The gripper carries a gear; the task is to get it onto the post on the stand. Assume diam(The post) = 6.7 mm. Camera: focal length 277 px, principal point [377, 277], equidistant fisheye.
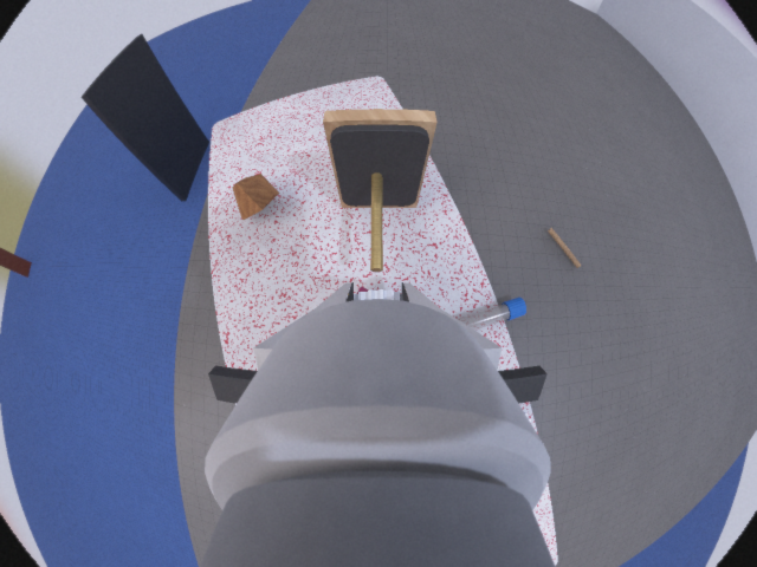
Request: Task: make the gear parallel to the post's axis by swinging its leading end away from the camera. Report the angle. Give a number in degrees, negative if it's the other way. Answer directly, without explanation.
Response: -1
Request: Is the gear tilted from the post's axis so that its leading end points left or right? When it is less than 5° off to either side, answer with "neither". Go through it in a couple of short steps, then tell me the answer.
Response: Leading end at [377, 296]
10 mm back along its center line: [377, 314]
If it were straight, that would be at [377, 314]
The difference has a component of 0.9 px right
At about 1.85 px/mm, that's 0.9 / 1.85 = 0.5 mm
Its back end leans asin(0.5 / 10) = 3° that way, so its leading end points left
So: neither
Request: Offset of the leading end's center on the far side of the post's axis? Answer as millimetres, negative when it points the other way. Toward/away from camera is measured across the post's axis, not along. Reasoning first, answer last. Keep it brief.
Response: Leading end at [377, 296], post at [376, 270]
Gap along the axis ≈ 11.6 mm
Pushed straight on, it lands at [377, 275]
Its miss has a component of 5.8 px farther from the camera
Scale that way ≈ 0.55 px/mm
Offset = 5.8 / 0.55 = 10.5 mm
So: 10.5
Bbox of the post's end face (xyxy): [370, 268, 383, 272]
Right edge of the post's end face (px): [383, 270]
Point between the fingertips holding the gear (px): [377, 294]
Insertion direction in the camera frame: [0.00, -0.96, 0.28]
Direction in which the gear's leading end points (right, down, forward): [-0.05, -0.95, 0.30]
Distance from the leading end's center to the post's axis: 10.6 mm
